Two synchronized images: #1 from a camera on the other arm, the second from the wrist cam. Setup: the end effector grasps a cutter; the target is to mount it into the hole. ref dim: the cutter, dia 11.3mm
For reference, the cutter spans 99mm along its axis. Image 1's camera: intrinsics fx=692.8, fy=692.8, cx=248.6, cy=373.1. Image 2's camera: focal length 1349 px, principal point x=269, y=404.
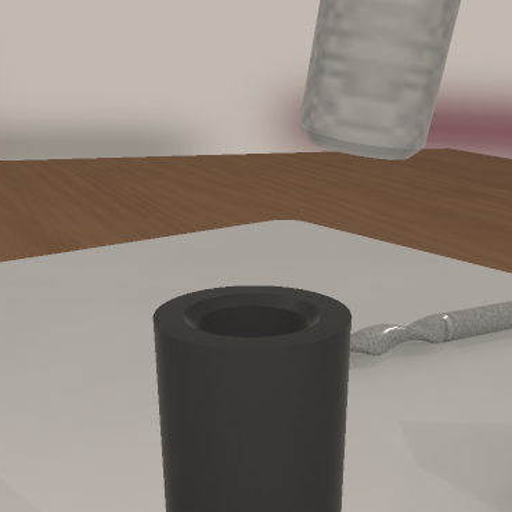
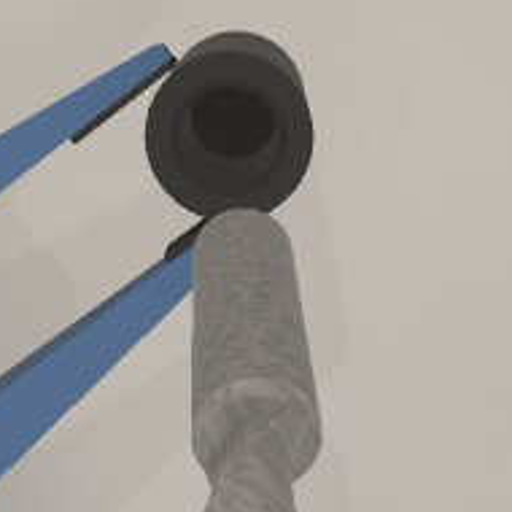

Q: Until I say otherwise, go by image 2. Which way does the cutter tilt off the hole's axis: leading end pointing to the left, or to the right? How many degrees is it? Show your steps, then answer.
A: Leading end at x=242, y=252
50 mm back along its center line: x=259, y=474
If it were straight, that would be at x=230, y=387
The difference has a component of 28.3 px to the right
At about 12.41 px/mm, that's 28.3 / 12.41 = 2.3 mm
Its rear end leans asin(2.3 / 50) = 3° that way, so its leading end points to the left
=> Left, 3°

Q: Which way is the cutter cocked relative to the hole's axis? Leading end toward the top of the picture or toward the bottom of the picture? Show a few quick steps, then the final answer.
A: Leading end at x=242, y=252
50 mm back along its center line: x=259, y=474
If it were straight, that would be at x=230, y=387
The difference has a component of 90.2 px toward the bottom of the picture
At about 11.67 px/mm, that's 90.2 / 11.67 = 7.7 mm
Its rear end leans asin(7.7 / 50) = 9° that way, so its leading end points toward the top of the picture
=> Up

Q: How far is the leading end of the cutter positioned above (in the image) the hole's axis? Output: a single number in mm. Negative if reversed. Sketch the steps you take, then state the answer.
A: Leading end at x=242, y=252, hole at x=229, y=138
Gap along the axis ≈ 17.2 mm
Pushed straight in, it lands at x=245, y=223
Its miss has a component of 85.0 px toward the bottom of the picture
Scale that way ≈ 7.98 px/mm
Offset = 85.0 / 7.98 = 10.7 mm
=> -10.7
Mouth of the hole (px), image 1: x=252, y=313
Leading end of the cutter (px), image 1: x=358, y=148
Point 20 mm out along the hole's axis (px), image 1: x=250, y=112
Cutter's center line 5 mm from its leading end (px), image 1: x=371, y=89
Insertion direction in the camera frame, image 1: [0.01, 0.92, 0.40]
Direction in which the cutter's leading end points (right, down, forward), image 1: [-0.14, 0.88, 0.45]
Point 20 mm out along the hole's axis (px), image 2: x=224, y=162
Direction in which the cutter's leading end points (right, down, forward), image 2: [-0.05, -0.46, 0.88]
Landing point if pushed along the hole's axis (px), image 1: x=349, y=328

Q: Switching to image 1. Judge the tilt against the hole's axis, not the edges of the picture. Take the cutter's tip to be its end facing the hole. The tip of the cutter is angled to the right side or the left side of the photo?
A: It is angled to the left side.

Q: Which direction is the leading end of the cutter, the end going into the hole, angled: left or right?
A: left

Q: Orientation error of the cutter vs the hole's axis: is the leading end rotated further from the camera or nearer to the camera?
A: Further

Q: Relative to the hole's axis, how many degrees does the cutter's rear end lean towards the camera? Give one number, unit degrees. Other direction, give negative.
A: 3
